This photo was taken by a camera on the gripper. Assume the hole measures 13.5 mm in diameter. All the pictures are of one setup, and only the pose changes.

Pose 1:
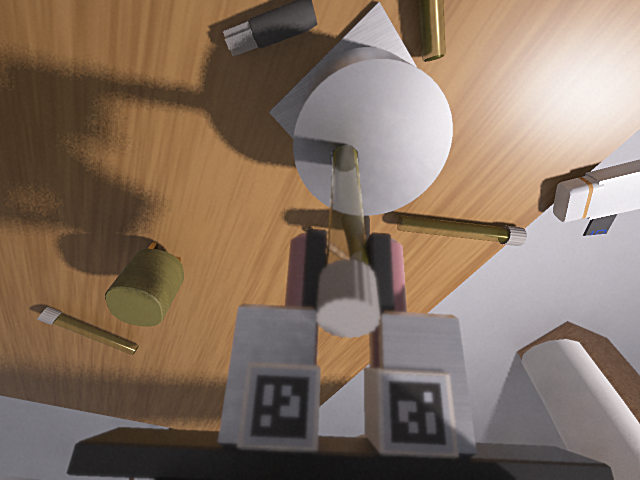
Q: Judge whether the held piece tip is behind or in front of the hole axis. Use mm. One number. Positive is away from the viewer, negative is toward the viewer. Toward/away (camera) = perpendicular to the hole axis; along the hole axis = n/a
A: -2
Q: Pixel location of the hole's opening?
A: x=344, y=158

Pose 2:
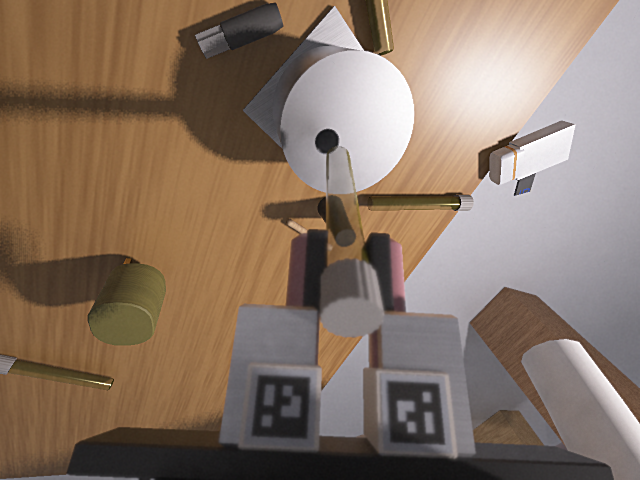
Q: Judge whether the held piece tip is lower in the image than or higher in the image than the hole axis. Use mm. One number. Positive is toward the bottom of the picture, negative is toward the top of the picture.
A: 1
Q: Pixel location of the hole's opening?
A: x=327, y=141
